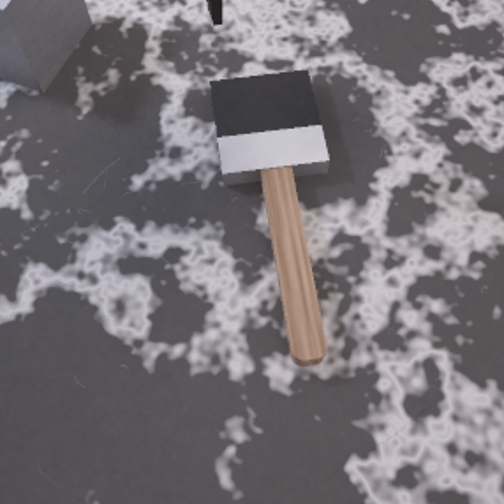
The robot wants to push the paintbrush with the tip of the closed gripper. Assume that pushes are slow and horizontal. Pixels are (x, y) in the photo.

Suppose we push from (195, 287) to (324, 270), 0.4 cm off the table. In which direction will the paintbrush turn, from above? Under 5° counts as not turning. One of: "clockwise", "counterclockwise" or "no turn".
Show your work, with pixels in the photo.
In the photo, it goes mostly right.
The center of mass is at (275, 170).
The push's line passes below the center of mass.
Pushing right, below the center of mass, turns it counterclockwise.
Answer: counterclockwise
